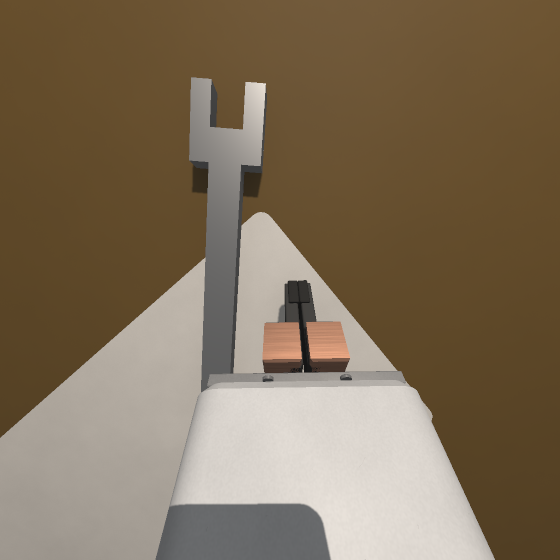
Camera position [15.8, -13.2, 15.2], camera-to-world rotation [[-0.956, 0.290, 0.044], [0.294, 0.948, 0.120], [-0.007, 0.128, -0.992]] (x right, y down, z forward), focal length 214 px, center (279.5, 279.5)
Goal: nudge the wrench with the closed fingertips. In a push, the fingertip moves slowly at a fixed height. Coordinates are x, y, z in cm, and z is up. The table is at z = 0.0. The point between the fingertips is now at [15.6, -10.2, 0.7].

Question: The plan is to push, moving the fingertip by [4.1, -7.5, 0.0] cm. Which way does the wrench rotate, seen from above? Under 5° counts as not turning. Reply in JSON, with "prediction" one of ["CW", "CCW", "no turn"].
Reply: {"prediction": "CCW"}

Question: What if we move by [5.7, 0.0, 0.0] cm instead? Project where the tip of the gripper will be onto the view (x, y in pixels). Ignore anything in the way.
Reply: [218, 316]

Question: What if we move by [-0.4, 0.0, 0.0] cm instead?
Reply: [303, 291]

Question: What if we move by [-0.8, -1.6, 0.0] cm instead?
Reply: [301, 267]

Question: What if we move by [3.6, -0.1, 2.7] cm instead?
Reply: [239, 319]
